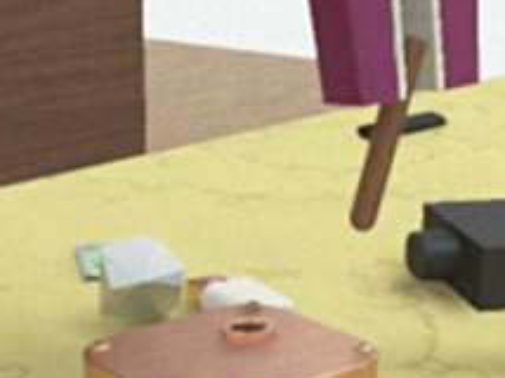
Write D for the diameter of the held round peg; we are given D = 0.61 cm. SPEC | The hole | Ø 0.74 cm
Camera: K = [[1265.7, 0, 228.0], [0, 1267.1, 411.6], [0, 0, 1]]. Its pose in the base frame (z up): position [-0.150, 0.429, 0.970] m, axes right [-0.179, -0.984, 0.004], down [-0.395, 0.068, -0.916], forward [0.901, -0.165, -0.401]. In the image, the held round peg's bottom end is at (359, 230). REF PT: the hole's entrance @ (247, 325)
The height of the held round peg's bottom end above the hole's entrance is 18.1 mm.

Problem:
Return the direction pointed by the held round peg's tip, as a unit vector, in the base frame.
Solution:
[0.13, 0.19, -0.97]

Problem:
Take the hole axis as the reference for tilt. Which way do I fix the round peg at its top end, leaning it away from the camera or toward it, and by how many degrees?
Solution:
Away from the camera, 4°

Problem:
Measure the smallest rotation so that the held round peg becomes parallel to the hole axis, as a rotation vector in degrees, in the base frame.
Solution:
[-11, 7, 0]

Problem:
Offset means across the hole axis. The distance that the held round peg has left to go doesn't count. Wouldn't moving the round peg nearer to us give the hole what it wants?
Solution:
Yes

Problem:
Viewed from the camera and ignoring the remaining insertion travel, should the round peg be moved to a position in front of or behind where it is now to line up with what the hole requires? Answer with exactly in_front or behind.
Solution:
in_front

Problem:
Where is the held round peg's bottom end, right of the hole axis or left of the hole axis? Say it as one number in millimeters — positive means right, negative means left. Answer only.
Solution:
23.6

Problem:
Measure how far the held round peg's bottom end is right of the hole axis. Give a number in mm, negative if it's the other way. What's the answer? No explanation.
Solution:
23.6

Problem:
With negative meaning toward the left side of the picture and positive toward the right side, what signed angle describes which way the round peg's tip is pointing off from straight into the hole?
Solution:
-12°

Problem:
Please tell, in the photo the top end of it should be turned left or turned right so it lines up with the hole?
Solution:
left

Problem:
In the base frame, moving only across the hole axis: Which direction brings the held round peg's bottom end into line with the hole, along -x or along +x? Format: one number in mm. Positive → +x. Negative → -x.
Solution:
-6.5

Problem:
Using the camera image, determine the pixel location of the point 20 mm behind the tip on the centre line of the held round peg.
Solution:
(383, 143)

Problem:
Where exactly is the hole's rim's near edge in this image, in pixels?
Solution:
(246, 331)

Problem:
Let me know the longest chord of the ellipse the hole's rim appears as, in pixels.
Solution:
34

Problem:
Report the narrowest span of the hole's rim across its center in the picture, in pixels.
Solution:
12

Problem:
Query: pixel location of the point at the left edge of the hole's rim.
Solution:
(230, 325)

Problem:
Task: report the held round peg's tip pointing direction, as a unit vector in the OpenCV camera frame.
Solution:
[-0.21, 0.86, 0.47]

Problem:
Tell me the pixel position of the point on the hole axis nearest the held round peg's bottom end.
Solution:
(248, 244)

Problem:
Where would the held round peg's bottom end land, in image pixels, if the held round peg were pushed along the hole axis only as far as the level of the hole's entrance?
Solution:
(355, 309)

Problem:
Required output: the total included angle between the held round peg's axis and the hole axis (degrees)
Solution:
13

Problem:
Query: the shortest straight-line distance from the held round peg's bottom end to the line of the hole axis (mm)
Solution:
26.7
